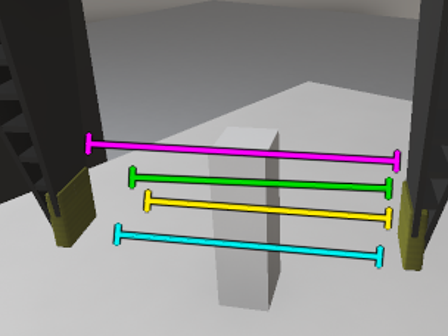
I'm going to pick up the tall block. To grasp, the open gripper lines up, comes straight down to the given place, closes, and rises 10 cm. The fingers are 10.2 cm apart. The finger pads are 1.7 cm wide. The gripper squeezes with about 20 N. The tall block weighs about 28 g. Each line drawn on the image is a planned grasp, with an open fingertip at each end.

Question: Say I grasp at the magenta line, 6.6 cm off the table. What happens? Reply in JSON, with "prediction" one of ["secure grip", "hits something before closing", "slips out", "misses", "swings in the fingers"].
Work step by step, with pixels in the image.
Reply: Open fingertips: (88, 143) and (396, 161)
Way in: clear.
Between the pads: nothing. They close 0.2 cm short of it.
Answer: {"prediction": "misses"}
